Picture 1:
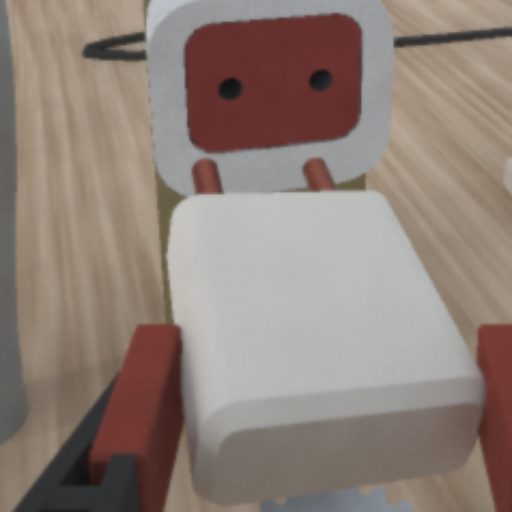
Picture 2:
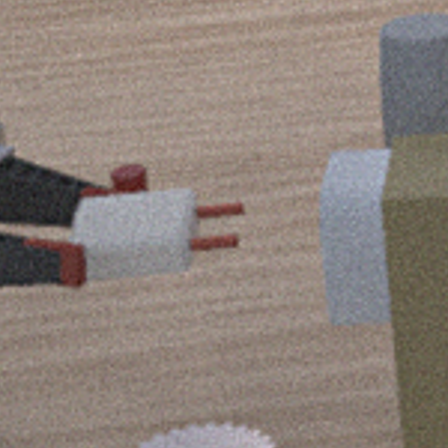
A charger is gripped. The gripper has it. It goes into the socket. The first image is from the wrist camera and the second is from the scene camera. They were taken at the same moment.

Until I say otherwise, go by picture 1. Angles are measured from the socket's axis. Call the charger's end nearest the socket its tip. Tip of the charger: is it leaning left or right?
Left.

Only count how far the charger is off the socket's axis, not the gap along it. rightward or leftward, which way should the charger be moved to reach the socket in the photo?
rightward

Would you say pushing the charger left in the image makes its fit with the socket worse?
Yes

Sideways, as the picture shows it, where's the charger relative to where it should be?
Too far left

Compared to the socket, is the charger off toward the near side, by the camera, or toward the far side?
Toward the near side, 2 mm.

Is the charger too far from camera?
No

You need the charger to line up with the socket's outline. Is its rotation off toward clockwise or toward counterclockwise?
It's off toward clockwise.

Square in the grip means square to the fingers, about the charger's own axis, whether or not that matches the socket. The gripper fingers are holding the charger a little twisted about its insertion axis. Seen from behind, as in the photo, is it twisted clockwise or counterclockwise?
Clockwise

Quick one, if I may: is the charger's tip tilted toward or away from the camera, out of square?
Toward
